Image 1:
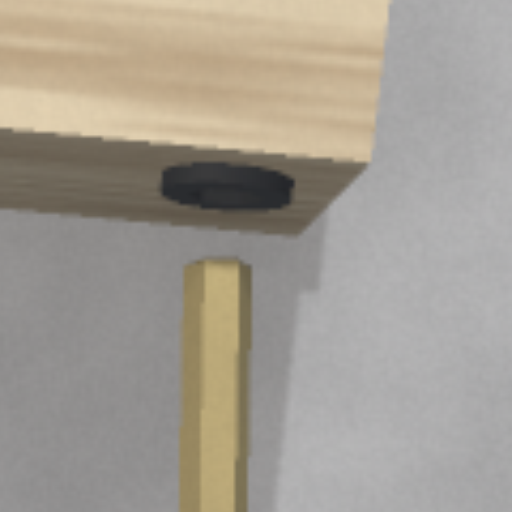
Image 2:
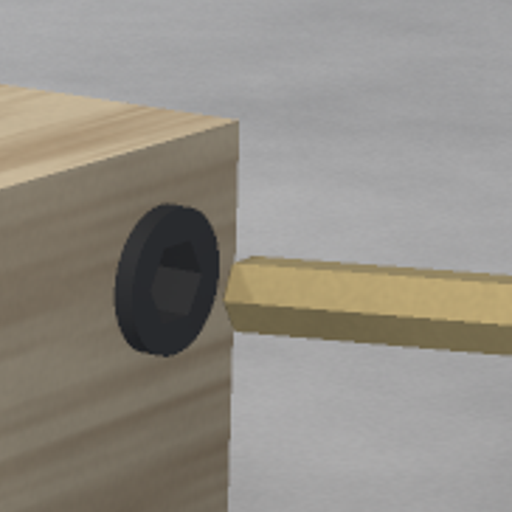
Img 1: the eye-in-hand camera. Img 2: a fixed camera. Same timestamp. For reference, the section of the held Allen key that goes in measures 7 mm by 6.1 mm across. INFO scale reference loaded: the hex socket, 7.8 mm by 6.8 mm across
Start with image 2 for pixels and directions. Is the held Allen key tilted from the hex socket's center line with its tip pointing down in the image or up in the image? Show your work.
Tip at (240, 293)
20 mm back along its center line: (447, 310)
If it were straight, that would be at (437, 329)
The difference has a component of 20.8 px up in the image
At about 11.95 px/mm, that's 20.8 / 11.95 = 1.7 mm
Its back end leans asin(1.7 / 20) = 5° that way, so its tip points down in the image
=> down
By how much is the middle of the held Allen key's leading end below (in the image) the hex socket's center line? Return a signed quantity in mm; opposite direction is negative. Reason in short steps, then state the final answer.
Tip at (240, 293), hex socket at (176, 282)
Gap along the axis ≈ 6.8 mm
Pushed straight in, it lands at (176, 281)
Its miss has a component of 0.2 px up in the image
Scale that way ≈ 11.42 px/mm
Offset = 0.2 / 11.42 = 0.0 mm
=> 0.0
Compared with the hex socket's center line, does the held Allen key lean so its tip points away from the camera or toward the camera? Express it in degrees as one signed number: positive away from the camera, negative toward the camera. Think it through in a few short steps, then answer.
Tip at (240, 293)
20 mm back along its center line: (447, 310)
If it were straight, that would be at (437, 329)
The difference has a component of 7.4 px away from the camera
At about 6.02 px/mm, that's 7.4 / 6.02 = 1.2 mm
Its back end leans asin(1.2 / 20) = 3° that way, so its tip points toward the camera
=> -3
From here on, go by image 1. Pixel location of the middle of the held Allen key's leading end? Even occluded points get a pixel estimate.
(217, 264)
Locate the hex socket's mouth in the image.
(225, 197)
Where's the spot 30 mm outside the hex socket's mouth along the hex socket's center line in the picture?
(192, 491)
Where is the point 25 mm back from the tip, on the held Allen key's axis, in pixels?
(213, 509)
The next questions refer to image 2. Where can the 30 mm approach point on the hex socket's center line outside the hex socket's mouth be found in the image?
(470, 335)
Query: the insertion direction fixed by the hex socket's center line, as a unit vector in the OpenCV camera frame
[-0.75, -0.21, 0.62]
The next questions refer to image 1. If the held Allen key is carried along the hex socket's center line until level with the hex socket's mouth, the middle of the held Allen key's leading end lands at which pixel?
(225, 197)
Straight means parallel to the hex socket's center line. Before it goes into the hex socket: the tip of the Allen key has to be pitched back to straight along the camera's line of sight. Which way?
Toward the lens
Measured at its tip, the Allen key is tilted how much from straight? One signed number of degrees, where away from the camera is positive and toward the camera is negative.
+3°
